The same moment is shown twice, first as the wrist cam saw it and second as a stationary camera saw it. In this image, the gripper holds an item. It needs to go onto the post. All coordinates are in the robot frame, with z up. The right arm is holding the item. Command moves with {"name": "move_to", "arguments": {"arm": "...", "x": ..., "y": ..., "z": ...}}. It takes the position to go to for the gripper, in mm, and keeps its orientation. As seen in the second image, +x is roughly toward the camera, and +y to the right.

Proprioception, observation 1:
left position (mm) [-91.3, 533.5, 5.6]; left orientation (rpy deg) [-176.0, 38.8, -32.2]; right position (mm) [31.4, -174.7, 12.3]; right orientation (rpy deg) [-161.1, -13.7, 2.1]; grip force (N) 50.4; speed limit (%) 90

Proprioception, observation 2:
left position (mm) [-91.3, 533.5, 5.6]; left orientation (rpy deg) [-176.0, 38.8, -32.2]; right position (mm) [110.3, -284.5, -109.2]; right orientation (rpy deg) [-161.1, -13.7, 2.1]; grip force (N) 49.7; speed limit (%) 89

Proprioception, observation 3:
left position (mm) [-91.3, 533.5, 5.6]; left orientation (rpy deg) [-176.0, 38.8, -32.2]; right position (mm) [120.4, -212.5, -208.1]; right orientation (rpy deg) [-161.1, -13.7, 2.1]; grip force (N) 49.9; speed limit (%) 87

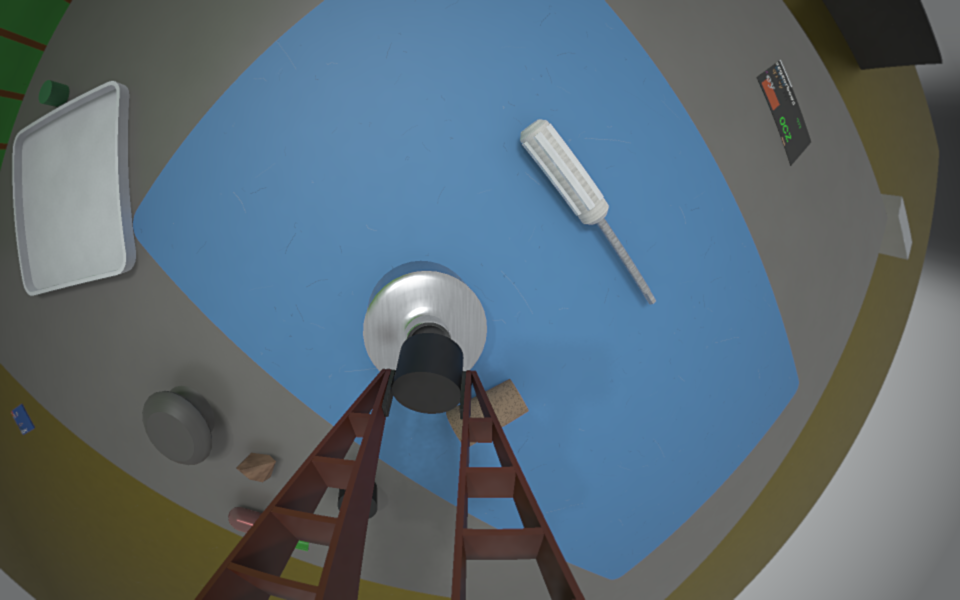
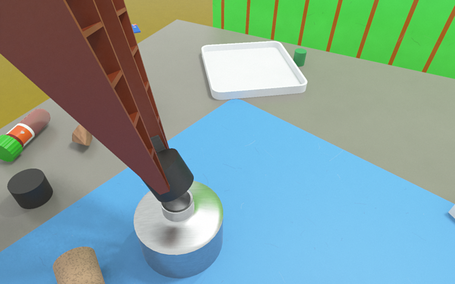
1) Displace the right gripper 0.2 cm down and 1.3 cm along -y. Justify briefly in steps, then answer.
Now at [120.4, -212.5, -208.1]
Move by [0.0, -13.0, -2.0]
x: 120.4 + 0.0 = 120.4
y: -212.5 - 13.0 = -225.5
z: -208.1 - 2.0 = -210.1
Final answer: {"name": "move_to", "arguments": {"arm": "right", "x": 120.4, "y": -225.5, "z": -210.1}}

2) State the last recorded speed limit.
87%

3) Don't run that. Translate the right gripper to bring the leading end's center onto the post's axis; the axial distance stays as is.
{"name": "move_to", "arguments": {"arm": "right", "x": 120.4, "y": -212.5, "z": -208.1}}
